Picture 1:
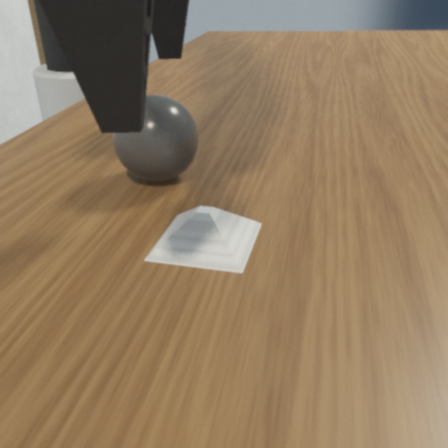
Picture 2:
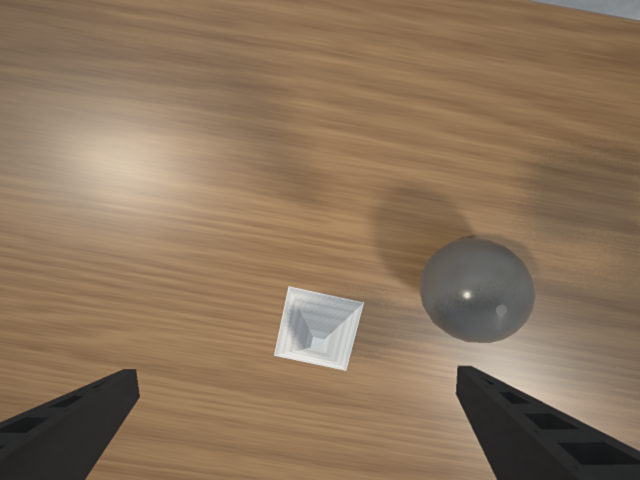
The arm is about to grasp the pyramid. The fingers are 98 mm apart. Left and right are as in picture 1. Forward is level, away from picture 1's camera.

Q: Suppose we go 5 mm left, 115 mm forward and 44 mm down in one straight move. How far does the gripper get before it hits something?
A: About 108 mm
